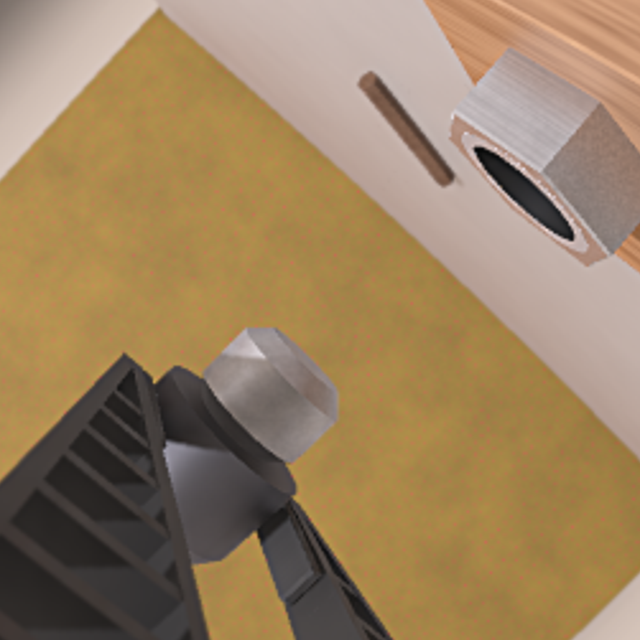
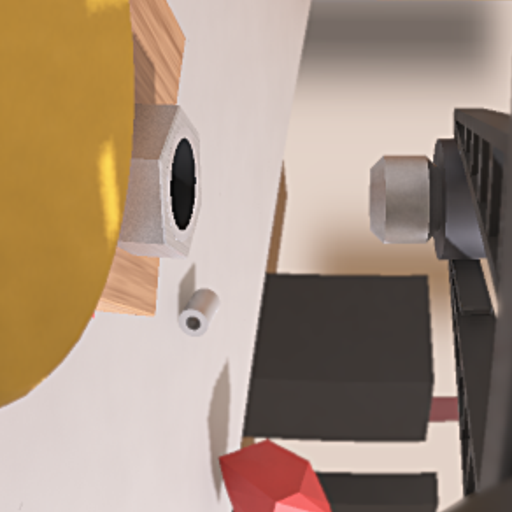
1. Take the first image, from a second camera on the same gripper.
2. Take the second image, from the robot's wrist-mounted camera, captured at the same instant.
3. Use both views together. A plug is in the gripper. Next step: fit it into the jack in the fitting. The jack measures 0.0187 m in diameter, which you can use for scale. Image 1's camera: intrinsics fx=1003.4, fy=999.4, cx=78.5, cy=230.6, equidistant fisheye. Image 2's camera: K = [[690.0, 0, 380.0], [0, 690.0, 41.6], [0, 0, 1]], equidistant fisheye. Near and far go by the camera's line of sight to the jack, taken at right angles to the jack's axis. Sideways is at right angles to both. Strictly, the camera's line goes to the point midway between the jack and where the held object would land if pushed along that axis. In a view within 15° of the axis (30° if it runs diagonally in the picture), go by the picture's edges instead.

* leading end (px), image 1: (306, 359)
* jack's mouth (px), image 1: (524, 193)
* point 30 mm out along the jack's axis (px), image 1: (374, 355)
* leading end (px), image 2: (370, 199)
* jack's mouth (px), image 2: (183, 184)
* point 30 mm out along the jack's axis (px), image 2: (333, 188)
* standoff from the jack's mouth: 37.1 mm
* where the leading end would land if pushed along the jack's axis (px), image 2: (192, 194)
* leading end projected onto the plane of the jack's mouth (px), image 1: (486, 165)

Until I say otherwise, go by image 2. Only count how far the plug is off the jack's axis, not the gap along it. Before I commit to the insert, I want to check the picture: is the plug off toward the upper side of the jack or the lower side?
It's off toward the lower side in the picture.

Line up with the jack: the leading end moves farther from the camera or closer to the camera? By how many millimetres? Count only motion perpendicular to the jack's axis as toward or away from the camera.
7.2 mm closer
